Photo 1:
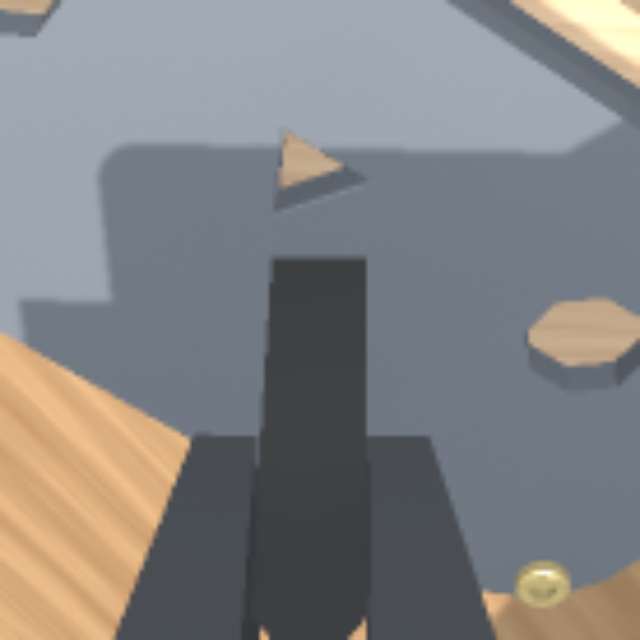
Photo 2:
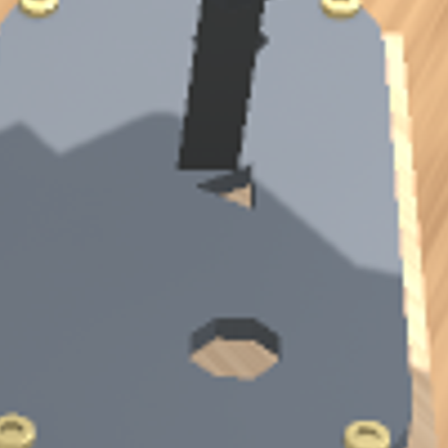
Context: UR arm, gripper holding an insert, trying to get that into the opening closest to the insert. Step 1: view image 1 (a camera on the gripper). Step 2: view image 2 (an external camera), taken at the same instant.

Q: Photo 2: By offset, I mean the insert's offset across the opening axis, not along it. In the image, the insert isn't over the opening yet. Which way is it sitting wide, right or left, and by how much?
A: Left, 3.3 mm
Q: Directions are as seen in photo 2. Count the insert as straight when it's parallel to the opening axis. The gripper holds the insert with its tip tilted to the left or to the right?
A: The tip is tilted to the left.
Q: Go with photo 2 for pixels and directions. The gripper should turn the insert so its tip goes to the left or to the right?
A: So the tip goes to the right.
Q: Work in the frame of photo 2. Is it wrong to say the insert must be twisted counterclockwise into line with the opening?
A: Yes
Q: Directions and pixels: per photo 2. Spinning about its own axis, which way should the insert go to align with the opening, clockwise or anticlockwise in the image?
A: It should go clockwise.
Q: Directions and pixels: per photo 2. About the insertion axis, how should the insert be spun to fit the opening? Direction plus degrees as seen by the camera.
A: CW 36.1°
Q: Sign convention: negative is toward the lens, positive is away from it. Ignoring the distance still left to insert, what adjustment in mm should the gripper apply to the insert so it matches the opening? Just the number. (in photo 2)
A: 3.9
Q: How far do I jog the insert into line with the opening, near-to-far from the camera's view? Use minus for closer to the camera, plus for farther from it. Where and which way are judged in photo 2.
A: +3.9 mm
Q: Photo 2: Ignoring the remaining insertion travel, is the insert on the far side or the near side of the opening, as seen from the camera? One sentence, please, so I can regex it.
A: It is on the near side.
